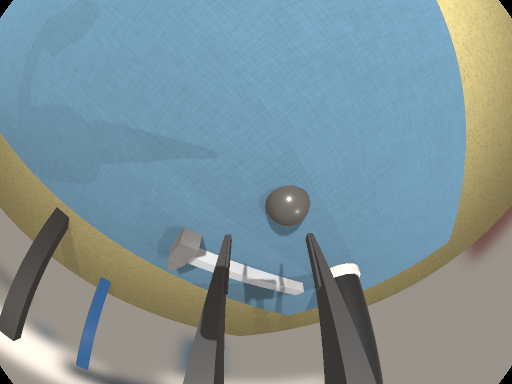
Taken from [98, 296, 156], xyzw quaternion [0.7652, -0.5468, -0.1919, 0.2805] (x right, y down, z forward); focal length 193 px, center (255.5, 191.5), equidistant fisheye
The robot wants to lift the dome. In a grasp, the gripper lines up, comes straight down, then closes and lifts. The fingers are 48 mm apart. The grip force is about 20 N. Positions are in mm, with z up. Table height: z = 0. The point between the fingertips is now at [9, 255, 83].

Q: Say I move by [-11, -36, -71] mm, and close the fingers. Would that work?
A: No
